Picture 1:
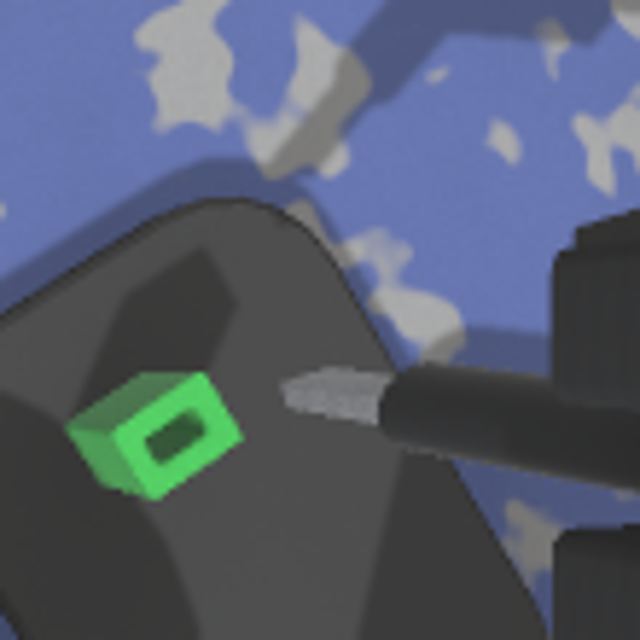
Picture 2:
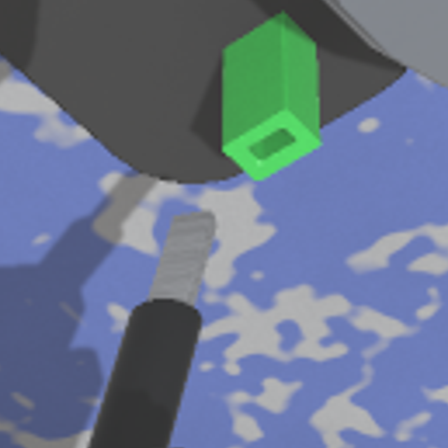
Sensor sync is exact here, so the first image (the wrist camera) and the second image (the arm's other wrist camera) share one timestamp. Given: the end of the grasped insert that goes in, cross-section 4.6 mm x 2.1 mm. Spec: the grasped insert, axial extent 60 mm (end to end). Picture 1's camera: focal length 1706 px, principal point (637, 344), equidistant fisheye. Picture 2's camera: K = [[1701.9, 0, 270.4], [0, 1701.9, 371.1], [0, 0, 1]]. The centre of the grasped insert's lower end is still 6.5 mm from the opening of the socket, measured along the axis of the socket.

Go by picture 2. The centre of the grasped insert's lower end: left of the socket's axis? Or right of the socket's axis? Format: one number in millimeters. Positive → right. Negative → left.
-8.1
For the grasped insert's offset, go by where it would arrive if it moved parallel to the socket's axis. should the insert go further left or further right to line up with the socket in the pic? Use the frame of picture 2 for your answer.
further right
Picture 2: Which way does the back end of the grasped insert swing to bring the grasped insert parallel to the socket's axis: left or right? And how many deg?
10° right
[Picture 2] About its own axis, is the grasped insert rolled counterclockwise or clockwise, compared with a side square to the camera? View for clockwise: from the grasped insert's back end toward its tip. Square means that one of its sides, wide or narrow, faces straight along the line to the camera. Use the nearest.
counterclockwise
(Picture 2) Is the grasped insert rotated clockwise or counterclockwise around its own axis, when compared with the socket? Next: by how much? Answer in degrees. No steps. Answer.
19° clockwise
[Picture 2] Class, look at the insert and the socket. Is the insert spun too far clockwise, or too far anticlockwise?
clockwise
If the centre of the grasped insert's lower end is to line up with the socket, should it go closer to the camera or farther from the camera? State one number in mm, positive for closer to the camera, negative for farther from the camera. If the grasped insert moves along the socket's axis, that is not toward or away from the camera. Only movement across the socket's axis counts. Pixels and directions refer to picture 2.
4.7
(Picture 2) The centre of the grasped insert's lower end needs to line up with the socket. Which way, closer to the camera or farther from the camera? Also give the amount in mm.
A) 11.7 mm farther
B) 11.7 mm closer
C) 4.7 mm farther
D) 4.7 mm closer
D
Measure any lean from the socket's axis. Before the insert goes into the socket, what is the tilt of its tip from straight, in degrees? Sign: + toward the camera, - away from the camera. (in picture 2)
-3°
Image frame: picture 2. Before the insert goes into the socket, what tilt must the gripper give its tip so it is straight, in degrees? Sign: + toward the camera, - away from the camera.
+3°
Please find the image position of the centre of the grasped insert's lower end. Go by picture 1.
(308, 387)
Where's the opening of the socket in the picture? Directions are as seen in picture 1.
(177, 435)
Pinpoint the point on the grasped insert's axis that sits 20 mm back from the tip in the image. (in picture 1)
(460, 411)
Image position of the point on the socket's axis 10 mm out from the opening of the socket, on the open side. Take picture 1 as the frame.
(216, 441)
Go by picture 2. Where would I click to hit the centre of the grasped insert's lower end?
(195, 219)
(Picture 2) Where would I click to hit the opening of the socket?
(271, 146)
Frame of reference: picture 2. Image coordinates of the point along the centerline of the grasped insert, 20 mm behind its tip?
(156, 350)
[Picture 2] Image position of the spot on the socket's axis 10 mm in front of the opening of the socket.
(272, 210)
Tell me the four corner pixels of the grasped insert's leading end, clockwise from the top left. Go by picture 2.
(172, 215), (212, 208), (219, 223), (179, 230)
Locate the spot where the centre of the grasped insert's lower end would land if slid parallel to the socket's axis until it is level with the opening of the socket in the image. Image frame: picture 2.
(196, 178)
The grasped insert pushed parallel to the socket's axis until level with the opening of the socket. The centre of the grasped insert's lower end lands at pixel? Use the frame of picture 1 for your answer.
(280, 386)
